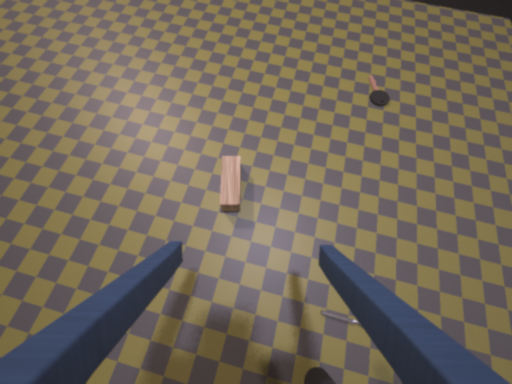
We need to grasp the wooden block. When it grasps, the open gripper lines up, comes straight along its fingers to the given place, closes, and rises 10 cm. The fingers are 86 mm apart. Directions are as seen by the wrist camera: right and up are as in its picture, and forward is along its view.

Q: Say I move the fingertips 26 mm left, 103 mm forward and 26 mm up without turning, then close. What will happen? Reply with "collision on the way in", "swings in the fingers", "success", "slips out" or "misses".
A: success

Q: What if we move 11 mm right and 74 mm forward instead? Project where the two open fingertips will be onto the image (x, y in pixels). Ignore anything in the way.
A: (219, 230) and (308, 233)

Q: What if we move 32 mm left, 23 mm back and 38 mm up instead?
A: (105, 191) and (270, 195)

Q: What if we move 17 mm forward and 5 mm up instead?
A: (190, 238) and (312, 241)
